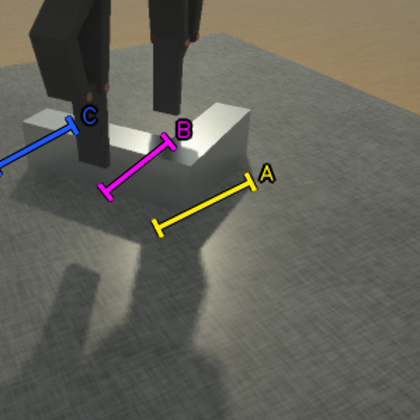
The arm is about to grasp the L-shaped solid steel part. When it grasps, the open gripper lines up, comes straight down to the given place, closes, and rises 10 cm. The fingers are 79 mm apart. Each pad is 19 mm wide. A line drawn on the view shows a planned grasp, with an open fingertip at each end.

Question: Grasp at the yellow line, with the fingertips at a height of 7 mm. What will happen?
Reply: It slips out as the fingers close.
